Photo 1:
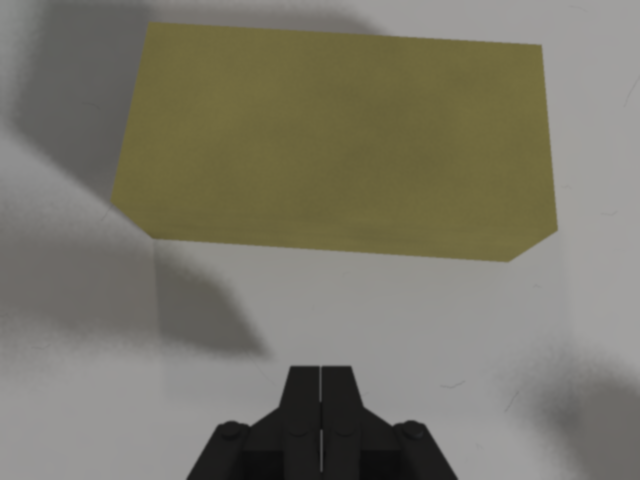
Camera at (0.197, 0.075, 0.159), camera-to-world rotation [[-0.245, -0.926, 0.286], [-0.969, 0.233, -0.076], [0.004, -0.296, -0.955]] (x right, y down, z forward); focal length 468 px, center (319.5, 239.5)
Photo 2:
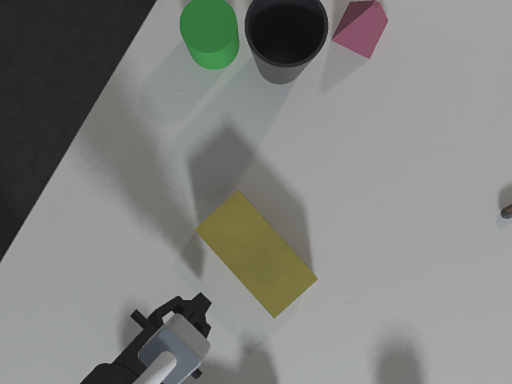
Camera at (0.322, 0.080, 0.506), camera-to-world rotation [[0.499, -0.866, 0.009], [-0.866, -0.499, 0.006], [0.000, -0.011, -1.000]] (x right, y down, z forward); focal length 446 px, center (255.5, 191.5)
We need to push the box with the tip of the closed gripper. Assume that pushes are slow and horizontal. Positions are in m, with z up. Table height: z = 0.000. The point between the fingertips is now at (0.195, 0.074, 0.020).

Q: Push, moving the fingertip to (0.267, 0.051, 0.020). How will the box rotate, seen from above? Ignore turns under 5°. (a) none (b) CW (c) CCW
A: a

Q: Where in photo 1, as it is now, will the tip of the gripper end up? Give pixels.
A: (335, 151)

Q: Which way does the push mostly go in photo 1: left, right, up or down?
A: up

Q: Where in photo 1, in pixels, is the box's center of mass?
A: (336, 147)

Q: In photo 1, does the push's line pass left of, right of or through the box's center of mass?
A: Through it
